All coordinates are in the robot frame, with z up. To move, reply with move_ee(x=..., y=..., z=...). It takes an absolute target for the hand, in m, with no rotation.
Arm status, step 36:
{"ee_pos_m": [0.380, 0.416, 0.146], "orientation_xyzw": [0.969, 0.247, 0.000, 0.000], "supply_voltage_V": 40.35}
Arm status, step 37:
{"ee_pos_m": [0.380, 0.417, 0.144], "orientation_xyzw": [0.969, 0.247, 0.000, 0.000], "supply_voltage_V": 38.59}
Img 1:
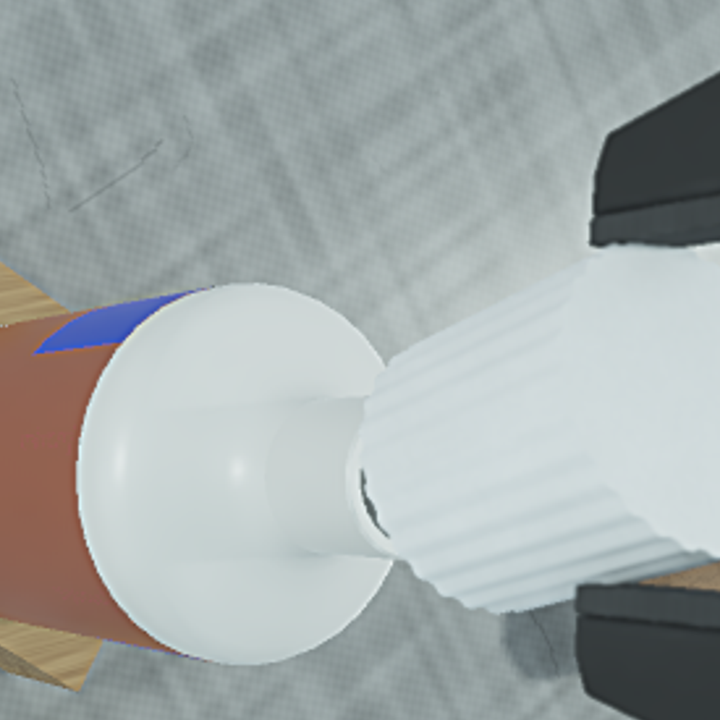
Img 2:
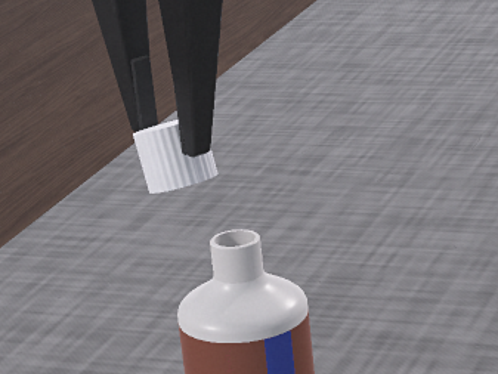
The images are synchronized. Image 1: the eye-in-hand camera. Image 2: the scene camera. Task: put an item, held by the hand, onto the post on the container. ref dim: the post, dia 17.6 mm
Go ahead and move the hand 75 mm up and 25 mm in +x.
move_ee(x=0.405, y=0.417, z=0.219)

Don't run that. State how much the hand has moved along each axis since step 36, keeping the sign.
[0.000, 0.001, -0.002]
